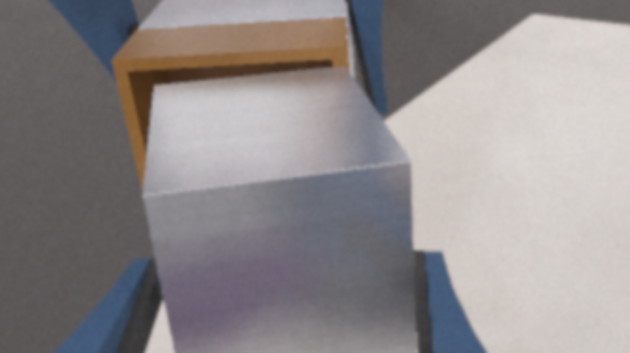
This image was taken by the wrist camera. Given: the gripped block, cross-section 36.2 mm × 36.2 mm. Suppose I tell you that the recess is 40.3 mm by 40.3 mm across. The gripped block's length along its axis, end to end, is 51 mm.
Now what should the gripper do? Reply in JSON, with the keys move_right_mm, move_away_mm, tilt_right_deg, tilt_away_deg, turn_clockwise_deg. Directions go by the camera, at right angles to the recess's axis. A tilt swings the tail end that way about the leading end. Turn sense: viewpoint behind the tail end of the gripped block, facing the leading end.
{"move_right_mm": -3.8, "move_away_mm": 2.8, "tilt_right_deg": -10, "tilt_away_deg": 7, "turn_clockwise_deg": -1}
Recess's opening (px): (244, 158)
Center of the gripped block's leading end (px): (262, 162)
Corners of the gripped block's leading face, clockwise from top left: (154, 85), (344, 65), (355, 229), (184, 253)
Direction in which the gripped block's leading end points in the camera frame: [-0.22, -0.43, 0.87]
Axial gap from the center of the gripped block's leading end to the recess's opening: 5 mm
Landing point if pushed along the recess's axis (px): (264, 151)
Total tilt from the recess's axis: 12°
